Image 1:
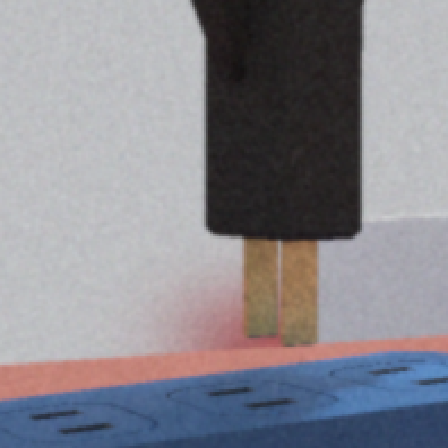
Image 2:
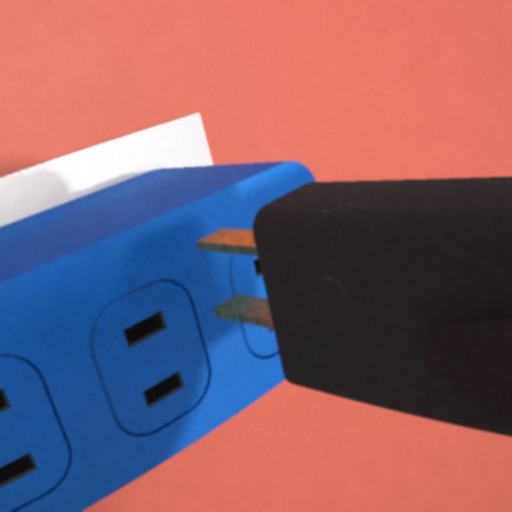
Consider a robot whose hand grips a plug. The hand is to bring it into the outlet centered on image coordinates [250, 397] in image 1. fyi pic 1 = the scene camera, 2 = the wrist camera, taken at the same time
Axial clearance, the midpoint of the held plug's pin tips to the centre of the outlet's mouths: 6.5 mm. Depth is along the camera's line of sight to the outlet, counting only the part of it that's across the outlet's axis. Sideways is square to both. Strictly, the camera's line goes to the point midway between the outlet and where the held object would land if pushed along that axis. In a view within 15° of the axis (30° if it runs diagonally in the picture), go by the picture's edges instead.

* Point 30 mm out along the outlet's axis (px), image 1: [240, 214]
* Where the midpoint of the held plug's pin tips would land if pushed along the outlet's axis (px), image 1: [281, 377]
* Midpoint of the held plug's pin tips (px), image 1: [279, 341]
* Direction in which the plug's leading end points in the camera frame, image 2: [-0.59, 0.04, 0.80]
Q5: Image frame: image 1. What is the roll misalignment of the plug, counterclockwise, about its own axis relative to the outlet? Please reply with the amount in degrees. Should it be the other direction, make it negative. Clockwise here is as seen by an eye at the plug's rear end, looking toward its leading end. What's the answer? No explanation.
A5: 0
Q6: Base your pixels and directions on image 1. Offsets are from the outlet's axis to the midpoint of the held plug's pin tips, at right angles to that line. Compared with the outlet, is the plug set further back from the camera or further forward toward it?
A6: Further back
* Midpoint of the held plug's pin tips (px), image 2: [217, 272]
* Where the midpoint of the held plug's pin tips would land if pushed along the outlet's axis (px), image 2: [194, 268]
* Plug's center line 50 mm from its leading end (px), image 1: [280, 54]
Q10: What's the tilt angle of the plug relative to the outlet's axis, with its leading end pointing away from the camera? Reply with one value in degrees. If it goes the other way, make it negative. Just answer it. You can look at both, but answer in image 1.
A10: -1
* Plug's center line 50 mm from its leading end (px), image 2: [493, 305]
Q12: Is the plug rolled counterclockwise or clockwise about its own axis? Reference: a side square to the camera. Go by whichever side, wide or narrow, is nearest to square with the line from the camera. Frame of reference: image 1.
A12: Counterclockwise
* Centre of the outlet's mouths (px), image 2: [155, 359]
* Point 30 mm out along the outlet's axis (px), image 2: [273, 407]
